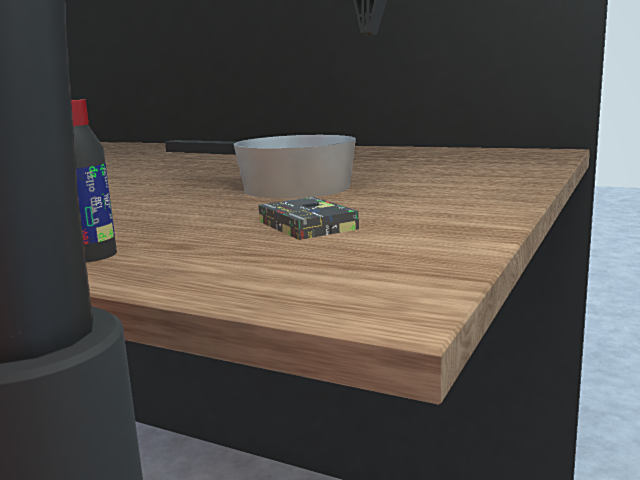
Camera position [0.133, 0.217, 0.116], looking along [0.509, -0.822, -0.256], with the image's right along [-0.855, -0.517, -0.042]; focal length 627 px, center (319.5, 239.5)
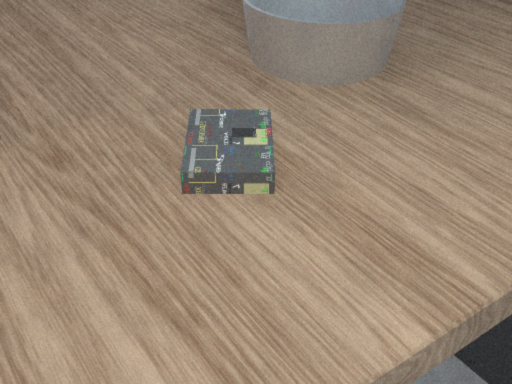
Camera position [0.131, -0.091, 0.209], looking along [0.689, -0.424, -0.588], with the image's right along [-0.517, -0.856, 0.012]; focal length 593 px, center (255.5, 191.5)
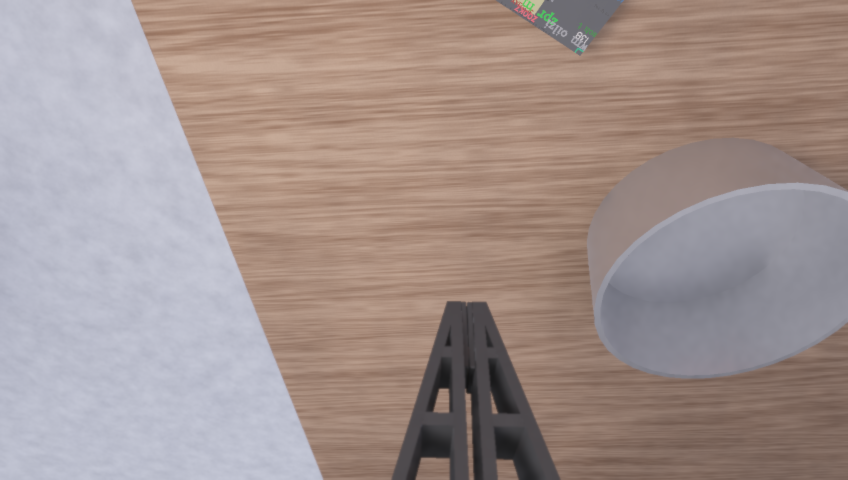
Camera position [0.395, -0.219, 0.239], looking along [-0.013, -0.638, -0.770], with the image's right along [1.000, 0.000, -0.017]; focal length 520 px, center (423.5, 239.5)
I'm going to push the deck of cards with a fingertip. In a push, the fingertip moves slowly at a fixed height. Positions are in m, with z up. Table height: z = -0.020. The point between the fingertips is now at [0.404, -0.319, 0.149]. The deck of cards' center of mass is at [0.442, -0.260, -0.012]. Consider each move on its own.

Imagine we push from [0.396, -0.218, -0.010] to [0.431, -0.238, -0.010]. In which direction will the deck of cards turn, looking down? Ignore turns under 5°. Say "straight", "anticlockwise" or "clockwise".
clockwise

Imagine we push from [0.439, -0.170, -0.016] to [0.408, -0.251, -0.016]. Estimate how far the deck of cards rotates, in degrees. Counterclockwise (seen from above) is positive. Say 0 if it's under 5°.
40

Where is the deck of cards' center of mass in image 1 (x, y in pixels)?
[306, 216]

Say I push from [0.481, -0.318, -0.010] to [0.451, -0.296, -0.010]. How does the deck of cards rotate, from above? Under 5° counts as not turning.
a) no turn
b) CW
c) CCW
b

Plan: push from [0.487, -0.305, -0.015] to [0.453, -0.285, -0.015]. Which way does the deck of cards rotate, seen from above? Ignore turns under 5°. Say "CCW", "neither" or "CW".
CW

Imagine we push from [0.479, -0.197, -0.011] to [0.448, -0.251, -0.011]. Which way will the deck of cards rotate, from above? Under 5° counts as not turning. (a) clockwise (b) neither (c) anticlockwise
b

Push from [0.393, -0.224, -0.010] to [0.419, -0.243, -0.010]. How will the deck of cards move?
It slides along with almost no turn.

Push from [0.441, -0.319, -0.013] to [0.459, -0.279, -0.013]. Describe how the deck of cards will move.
It slides, and turns counterclockwise by about 25° (seen from above).

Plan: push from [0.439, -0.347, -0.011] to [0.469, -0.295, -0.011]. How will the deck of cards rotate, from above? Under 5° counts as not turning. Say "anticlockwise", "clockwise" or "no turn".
anticlockwise

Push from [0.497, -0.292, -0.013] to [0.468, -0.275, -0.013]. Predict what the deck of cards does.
It slides along with almost no turn.

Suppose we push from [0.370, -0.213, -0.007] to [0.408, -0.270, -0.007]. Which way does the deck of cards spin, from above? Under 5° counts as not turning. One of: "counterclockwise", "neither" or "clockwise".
counterclockwise

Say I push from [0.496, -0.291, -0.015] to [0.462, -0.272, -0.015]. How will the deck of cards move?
It slides along with almost no turn.

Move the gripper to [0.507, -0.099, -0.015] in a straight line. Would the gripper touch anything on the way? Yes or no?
Yes
